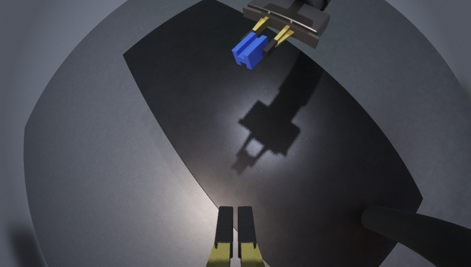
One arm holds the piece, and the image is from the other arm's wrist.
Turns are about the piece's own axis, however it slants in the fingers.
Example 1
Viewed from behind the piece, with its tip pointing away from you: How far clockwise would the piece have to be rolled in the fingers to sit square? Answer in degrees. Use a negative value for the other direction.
-10
